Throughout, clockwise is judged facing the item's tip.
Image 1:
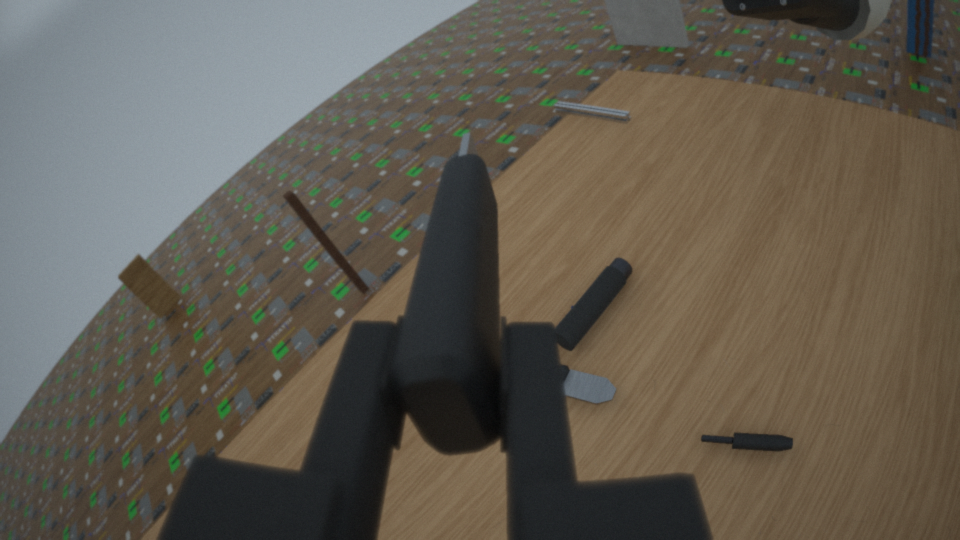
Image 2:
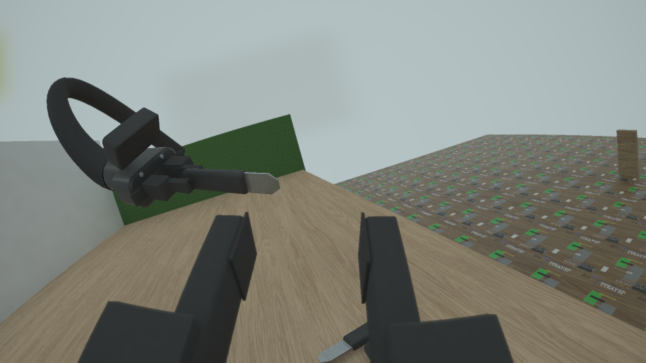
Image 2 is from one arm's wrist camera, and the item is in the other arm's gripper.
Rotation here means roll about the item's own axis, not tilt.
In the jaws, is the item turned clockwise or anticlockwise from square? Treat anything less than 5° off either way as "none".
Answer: Clockwise
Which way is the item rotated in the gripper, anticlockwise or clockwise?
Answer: Clockwise
